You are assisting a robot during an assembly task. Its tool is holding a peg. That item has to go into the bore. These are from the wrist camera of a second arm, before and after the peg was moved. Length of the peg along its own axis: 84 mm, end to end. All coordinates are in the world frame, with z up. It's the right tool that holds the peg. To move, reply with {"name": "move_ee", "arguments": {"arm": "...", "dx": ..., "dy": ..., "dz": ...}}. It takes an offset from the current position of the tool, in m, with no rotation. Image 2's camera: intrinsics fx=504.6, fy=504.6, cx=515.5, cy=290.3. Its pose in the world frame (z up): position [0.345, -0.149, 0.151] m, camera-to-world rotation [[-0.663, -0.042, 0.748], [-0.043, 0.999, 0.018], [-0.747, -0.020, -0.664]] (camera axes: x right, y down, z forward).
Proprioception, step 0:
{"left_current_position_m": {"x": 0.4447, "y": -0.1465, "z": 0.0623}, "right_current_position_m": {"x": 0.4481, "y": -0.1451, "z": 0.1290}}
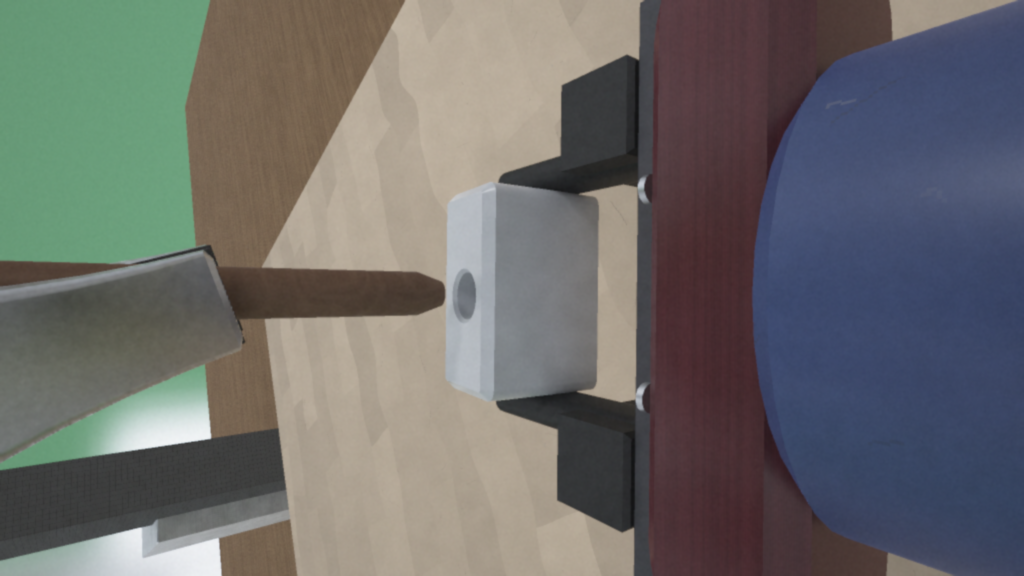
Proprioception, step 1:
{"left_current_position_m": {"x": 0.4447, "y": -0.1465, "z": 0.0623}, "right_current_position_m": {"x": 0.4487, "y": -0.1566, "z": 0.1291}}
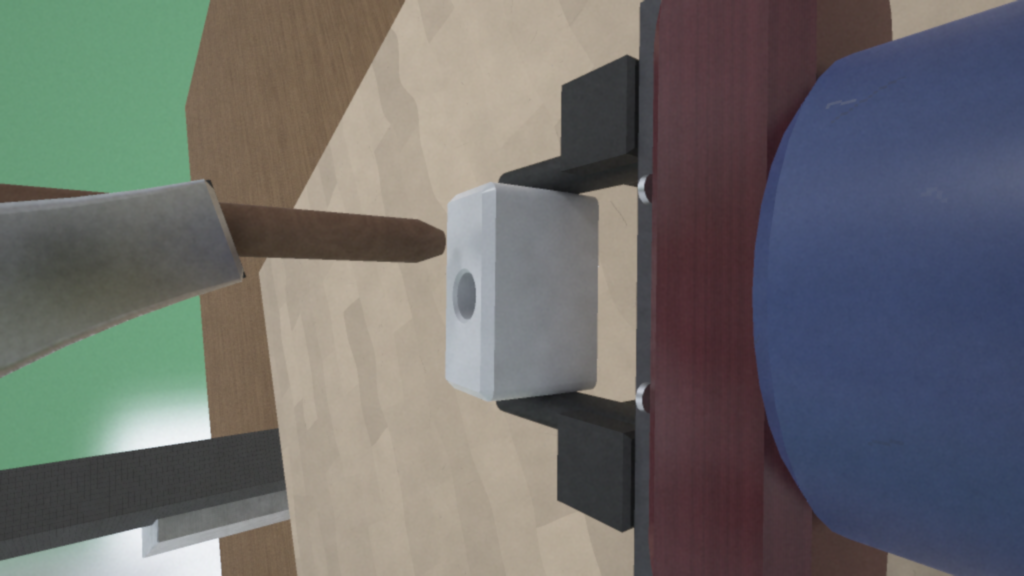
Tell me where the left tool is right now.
{"x": 0.4447, "y": -0.1465, "z": 0.0623}
